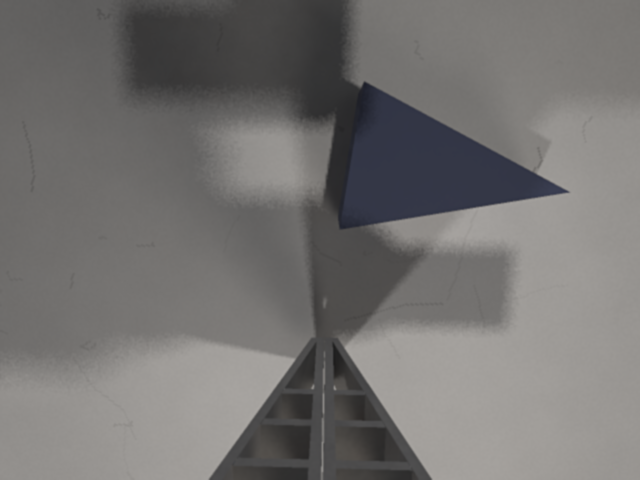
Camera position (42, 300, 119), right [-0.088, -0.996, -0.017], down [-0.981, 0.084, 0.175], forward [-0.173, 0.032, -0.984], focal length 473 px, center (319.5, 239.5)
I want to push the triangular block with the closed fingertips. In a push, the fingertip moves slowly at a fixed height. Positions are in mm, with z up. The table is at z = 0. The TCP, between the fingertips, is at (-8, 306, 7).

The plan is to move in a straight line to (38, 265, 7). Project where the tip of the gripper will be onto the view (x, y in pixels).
(480, 159)

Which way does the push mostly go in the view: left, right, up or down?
up

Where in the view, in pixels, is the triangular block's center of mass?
(416, 167)

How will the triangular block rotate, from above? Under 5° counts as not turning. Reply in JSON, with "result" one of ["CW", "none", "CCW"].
{"result": "CCW"}

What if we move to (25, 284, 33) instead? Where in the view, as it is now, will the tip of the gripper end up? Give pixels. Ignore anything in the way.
(421, 238)

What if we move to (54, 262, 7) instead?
(492, 84)
